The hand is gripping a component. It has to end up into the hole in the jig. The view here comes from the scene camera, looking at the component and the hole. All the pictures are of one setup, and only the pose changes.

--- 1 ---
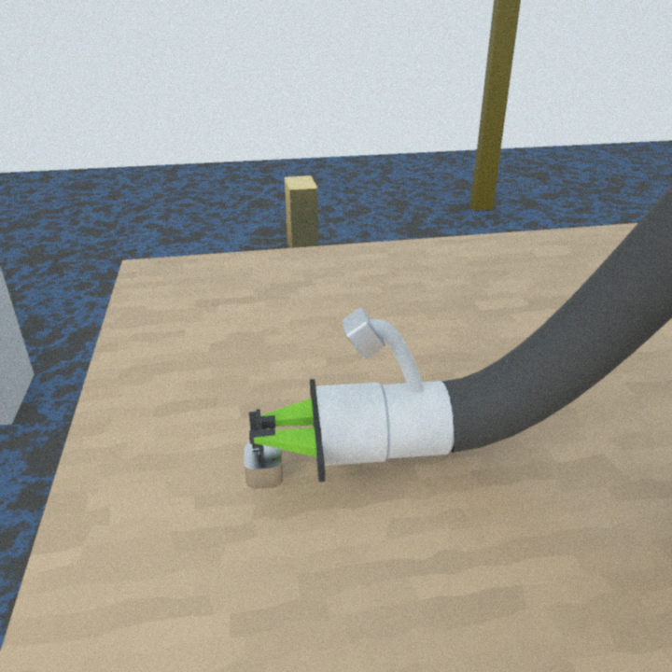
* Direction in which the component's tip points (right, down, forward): [0.01, 0.86, 0.51]

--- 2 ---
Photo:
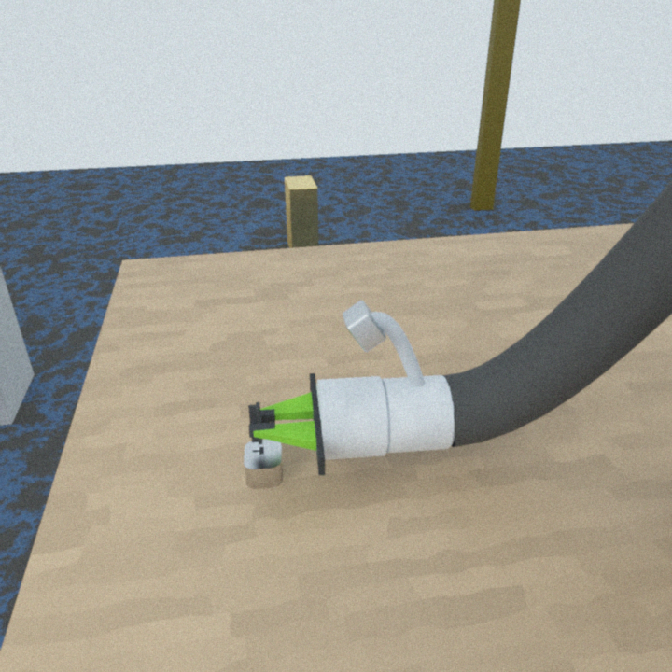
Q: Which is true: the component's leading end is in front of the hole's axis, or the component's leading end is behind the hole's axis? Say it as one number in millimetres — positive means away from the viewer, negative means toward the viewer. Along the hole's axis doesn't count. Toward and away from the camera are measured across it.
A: 0.0
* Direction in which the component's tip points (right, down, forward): [0.00, 0.86, 0.50]

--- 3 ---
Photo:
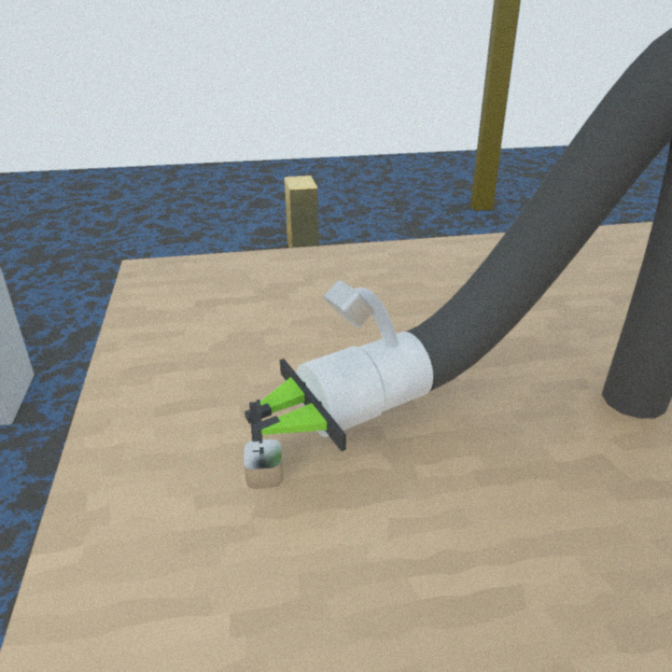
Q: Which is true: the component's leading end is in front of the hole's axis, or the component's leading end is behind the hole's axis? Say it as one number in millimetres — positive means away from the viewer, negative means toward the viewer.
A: 1.5
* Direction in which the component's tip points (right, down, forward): [0.00, 0.91, 0.42]

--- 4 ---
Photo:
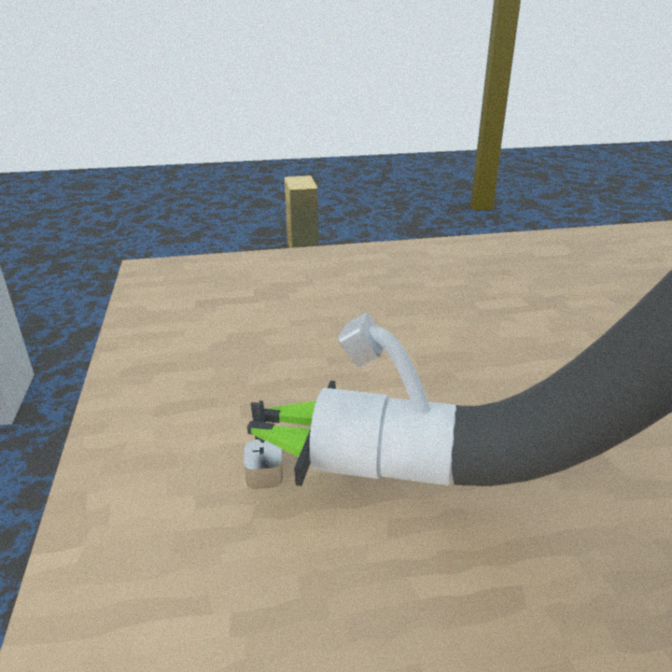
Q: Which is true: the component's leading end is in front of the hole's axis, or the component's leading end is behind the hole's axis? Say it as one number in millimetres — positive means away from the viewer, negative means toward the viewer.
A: 2.8
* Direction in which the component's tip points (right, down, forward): [0.03, 0.86, 0.50]

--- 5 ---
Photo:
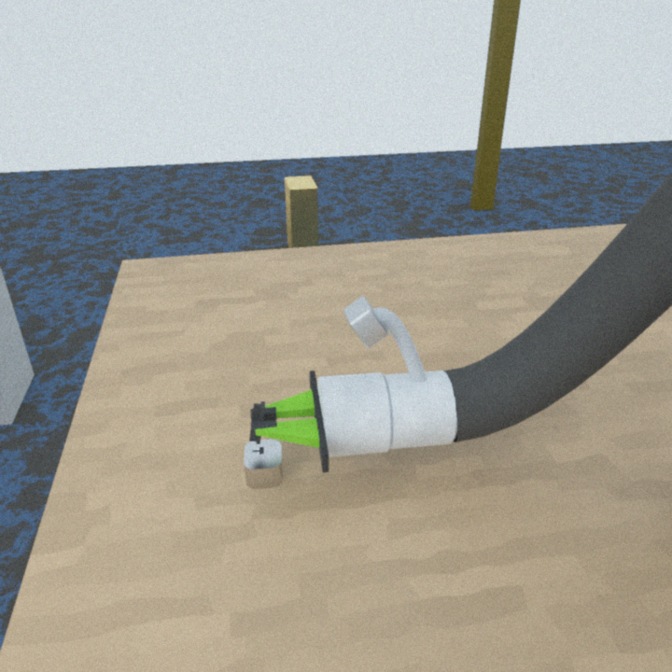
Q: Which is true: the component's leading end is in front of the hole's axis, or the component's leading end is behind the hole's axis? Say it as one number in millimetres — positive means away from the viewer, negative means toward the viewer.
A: -2.2
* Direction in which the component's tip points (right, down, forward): [-0.17, 0.86, 0.48]

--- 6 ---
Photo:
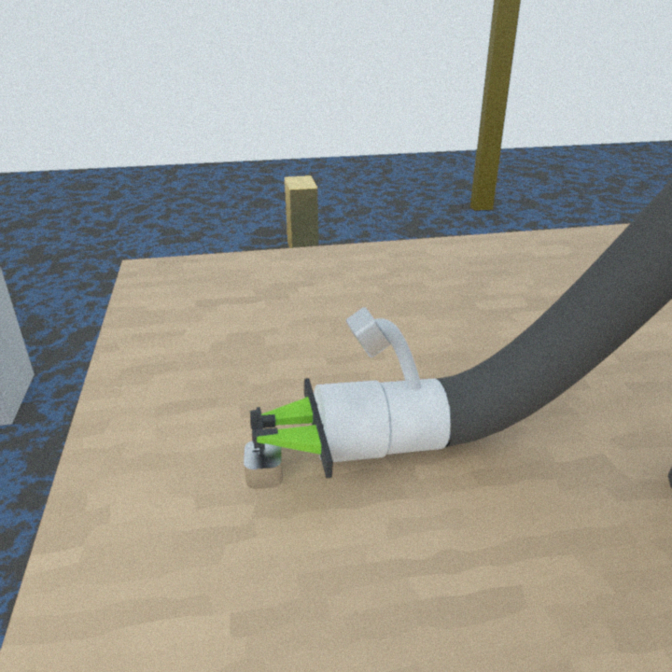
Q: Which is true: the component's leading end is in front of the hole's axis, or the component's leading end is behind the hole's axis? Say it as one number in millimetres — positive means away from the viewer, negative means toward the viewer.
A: 0.3
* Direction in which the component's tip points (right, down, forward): [0.03, 0.89, 0.46]

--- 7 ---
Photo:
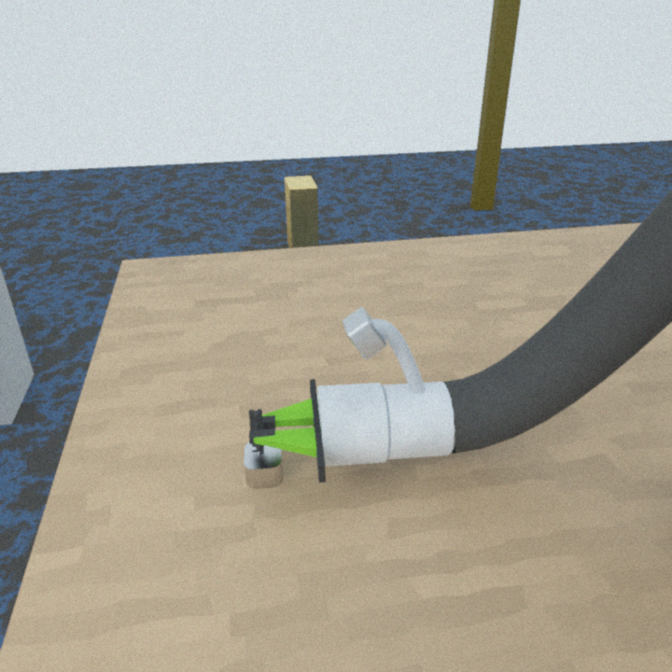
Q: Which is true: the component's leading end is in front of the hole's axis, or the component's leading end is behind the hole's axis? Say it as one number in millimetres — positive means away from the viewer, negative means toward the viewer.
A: -1.7
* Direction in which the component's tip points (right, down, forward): [0.00, 0.86, 0.50]

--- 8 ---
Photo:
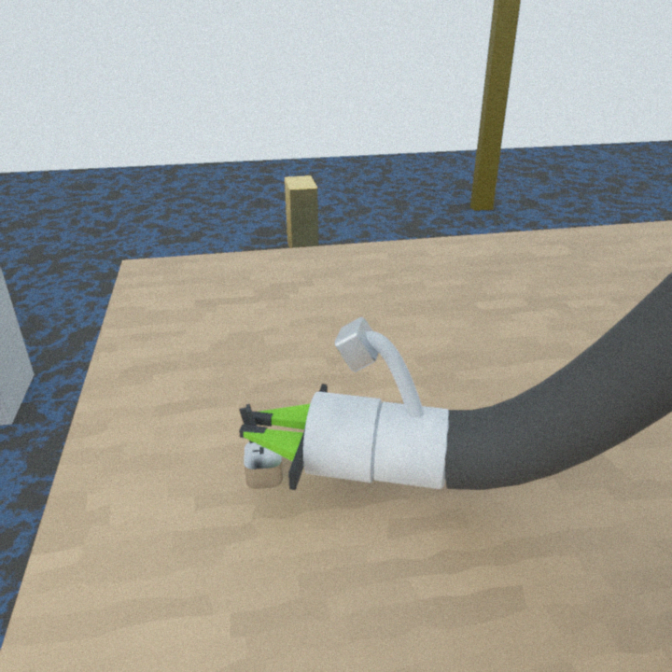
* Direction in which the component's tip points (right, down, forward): [0.15, 0.81, 0.56]
